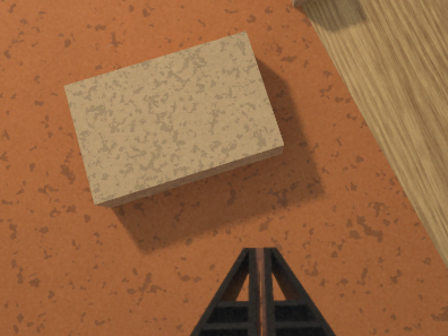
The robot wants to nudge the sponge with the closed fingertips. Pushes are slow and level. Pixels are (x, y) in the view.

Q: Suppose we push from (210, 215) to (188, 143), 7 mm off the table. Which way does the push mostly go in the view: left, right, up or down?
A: up

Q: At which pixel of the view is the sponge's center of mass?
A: (177, 121)

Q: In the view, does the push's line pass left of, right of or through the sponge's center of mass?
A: Through it

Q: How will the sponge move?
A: It slides along with almost no turn.
